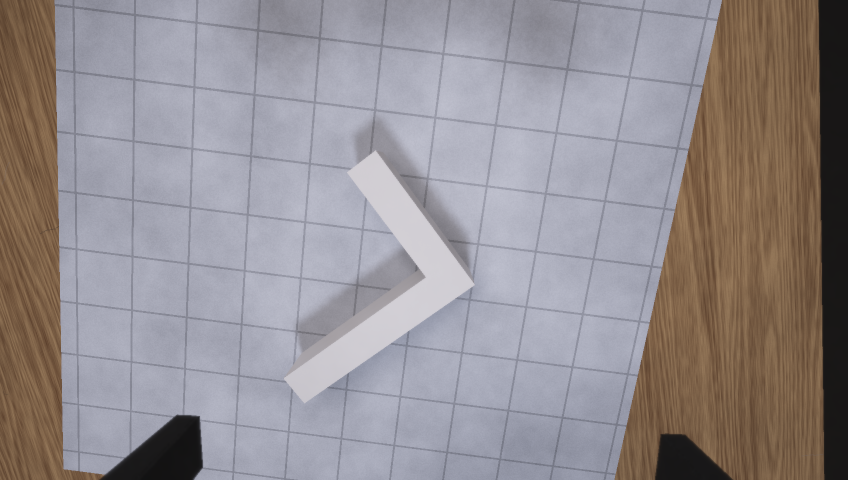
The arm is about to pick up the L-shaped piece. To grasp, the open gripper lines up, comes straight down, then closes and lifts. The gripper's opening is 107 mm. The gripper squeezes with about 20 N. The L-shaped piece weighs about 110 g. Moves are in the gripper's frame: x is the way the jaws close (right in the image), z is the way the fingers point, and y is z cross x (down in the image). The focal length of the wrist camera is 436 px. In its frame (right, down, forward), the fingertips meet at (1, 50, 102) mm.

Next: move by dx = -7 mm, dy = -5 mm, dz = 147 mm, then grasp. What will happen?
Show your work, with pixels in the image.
Open fingertips: (325, 270) and (514, 276)
Their height above the table: 23 mm
Way in: clear.
The fingers overlap it by 11 mm from their tips.
Width at the pads: 35 mm
Once gripped, the pads press on it about 20° from head-on.
Weight: about 110 g
Center of mass: (388, 282), 32 mm horizontally from the middle of where it's gripped
The pads can hold that.
Answer: It's held firmly, and lifts cleanly.

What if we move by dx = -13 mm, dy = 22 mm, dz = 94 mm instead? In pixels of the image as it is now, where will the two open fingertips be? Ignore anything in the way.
(284, 357) and (518, 365)

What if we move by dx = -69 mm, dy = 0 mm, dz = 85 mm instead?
(147, 313) and (394, 321)

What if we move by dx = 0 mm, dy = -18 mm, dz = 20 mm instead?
(236, 336) and (627, 350)

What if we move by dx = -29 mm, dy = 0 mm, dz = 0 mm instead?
(81, 436) and (531, 454)
